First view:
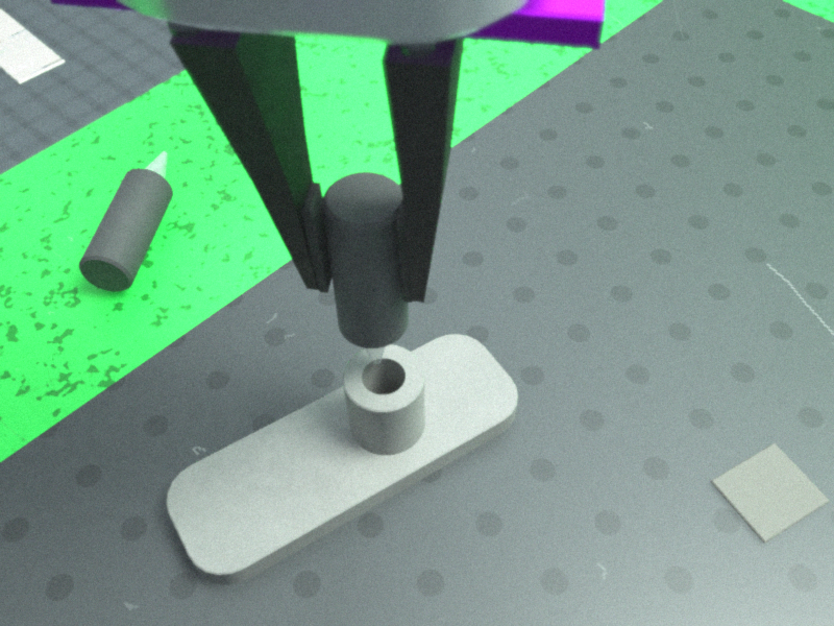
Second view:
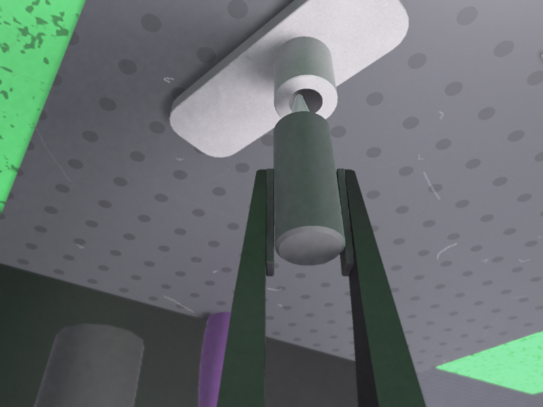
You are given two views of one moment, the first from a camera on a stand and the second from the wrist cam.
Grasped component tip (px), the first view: [376, 361]
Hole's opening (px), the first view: [383, 376]
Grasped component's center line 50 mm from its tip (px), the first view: [366, 232]
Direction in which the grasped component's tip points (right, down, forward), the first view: [0.00, 0.62, 0.78]
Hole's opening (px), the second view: [305, 102]
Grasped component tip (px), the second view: [299, 96]
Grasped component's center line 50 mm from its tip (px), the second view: [307, 214]
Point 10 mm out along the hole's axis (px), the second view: [307, 121]
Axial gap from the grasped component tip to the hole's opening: 1.4 mm
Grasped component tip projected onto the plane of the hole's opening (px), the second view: [298, 94]
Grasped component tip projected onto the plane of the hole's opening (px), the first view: [376, 364]
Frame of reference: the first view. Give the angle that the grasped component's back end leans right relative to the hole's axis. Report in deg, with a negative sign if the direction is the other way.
0
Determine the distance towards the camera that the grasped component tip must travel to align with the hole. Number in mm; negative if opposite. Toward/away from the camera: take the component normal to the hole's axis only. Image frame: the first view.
4.1
